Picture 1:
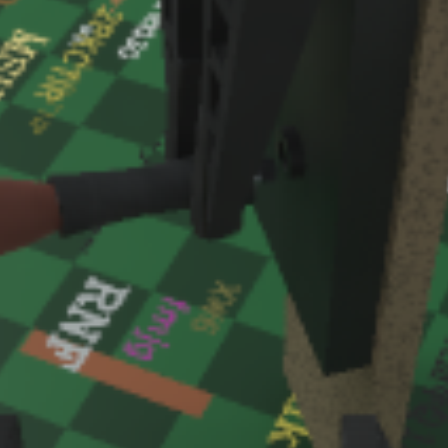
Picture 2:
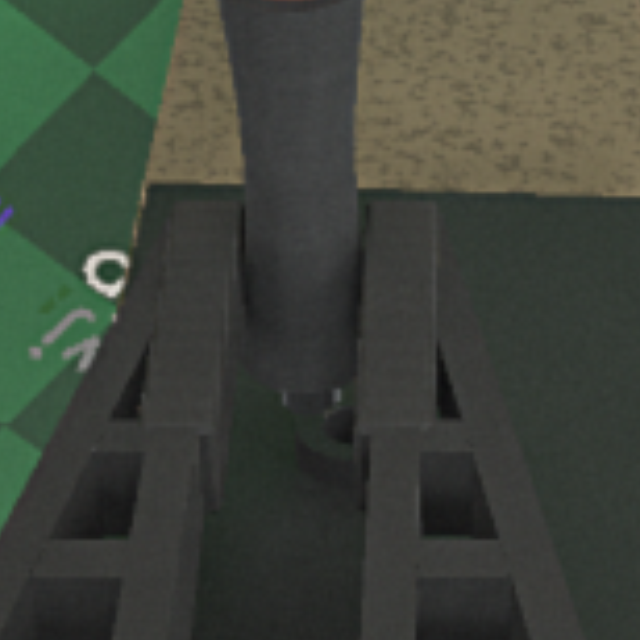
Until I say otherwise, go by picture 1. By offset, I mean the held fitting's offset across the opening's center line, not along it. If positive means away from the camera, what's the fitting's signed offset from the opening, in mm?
-2.9 mm
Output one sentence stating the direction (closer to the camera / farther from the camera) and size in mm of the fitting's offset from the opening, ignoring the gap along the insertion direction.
The fitting is 2.9 mm closer to the camera.
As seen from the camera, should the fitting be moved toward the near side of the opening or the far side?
far
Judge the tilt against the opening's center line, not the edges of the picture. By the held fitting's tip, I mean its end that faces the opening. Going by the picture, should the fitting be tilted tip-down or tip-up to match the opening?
tip-up
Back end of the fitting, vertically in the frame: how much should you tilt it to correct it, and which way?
2°, down
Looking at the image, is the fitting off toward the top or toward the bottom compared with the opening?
It's off toward the bottom of the image.
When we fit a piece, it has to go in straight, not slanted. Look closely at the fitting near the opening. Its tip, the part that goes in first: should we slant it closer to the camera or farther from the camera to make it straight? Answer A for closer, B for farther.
A
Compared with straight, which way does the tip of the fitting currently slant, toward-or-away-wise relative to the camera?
Away from the camera
